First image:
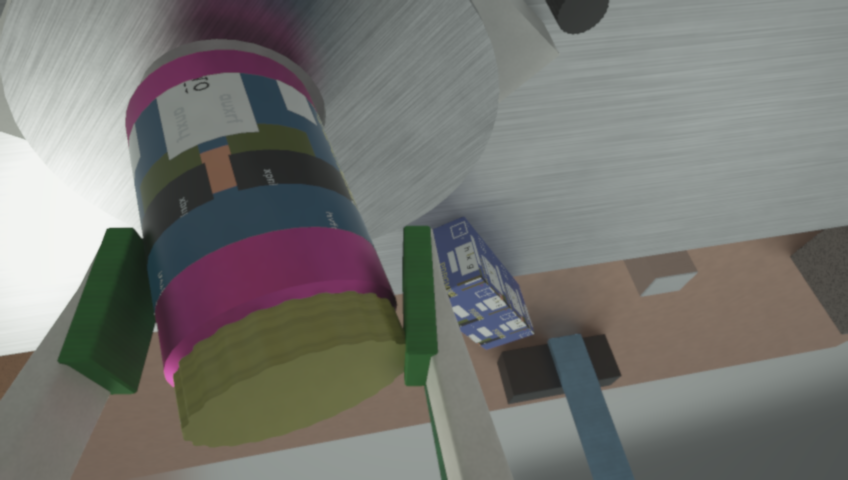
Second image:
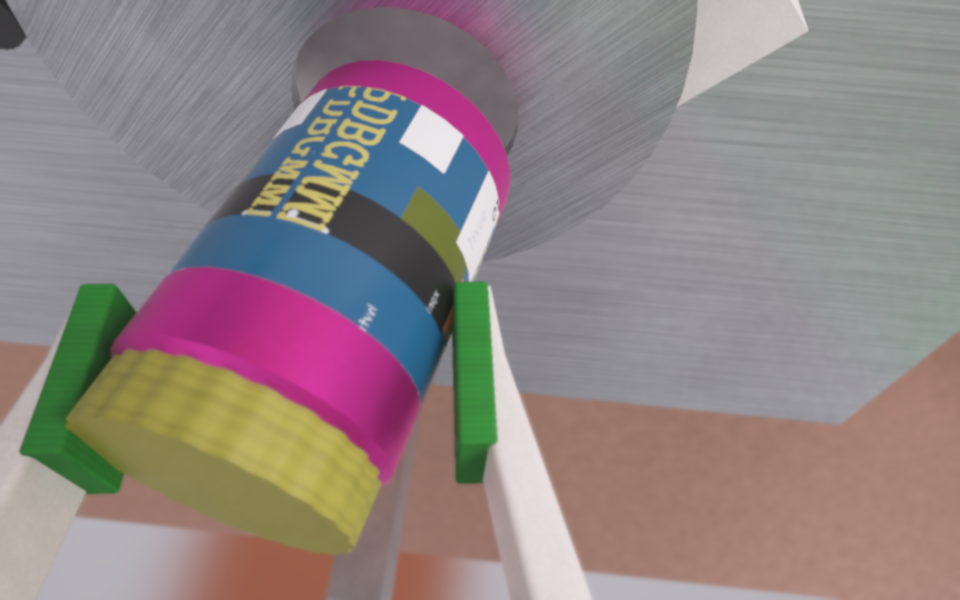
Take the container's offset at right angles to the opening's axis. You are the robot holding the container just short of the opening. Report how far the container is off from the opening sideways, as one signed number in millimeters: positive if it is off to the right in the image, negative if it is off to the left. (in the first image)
-4 mm
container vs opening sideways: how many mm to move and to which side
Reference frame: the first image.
4 mm, right
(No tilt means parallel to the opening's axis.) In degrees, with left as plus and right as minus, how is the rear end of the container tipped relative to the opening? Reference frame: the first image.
-12°
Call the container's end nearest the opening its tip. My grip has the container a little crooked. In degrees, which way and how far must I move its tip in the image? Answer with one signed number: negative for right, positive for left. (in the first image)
-12°
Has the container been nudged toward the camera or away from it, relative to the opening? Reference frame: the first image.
Toward it
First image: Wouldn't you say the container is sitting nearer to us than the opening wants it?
Yes
